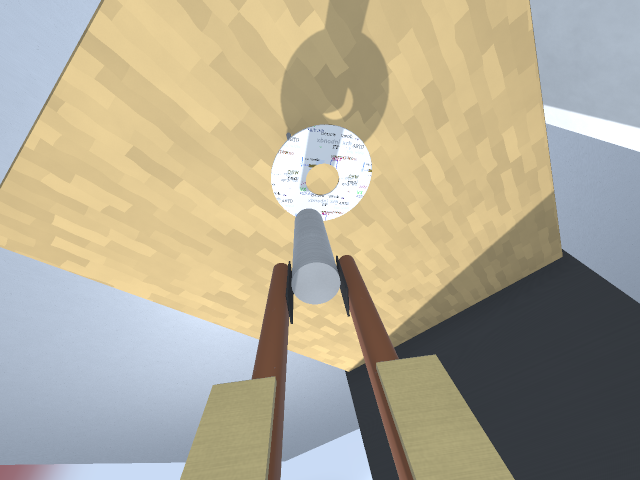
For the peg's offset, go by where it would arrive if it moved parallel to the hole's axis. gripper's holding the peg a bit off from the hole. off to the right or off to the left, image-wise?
to the left
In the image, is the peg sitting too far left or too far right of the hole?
Left
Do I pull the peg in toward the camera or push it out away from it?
Pull it in toward the camera, 30.6 mm.
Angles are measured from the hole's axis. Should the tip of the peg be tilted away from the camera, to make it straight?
No
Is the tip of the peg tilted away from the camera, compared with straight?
Yes
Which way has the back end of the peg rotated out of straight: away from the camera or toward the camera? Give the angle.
Toward the camera, 18°
